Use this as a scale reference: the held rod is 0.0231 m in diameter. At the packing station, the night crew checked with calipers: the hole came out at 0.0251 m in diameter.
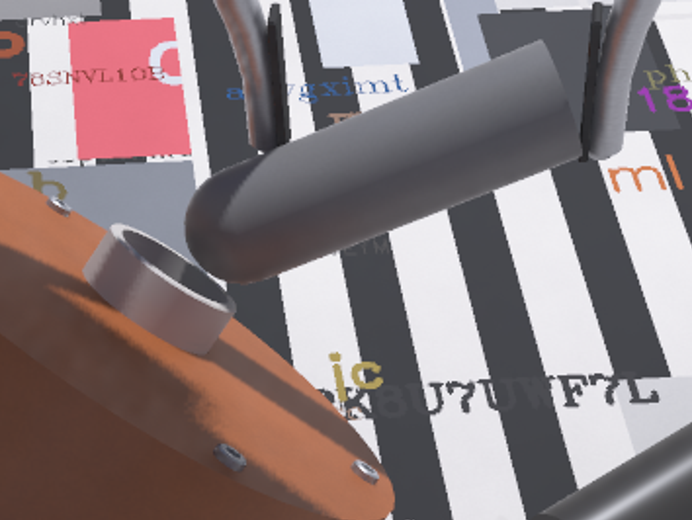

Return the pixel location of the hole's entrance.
(175, 266)

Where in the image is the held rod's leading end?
(189, 246)

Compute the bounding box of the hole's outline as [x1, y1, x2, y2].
[121, 229, 227, 303]

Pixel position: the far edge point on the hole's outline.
(181, 257)

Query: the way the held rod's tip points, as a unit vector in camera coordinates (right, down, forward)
[-0.91, 0.33, 0.24]

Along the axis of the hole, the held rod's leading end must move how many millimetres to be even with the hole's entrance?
4 mm

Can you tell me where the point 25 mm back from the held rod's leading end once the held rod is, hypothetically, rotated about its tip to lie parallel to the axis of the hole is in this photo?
(261, 140)

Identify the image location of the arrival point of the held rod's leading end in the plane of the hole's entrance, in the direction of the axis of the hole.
(178, 263)

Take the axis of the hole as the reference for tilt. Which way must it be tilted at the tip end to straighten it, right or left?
right

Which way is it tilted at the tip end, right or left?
left

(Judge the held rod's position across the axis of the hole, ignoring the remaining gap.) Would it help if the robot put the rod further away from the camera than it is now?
No

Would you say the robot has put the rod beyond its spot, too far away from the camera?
Yes
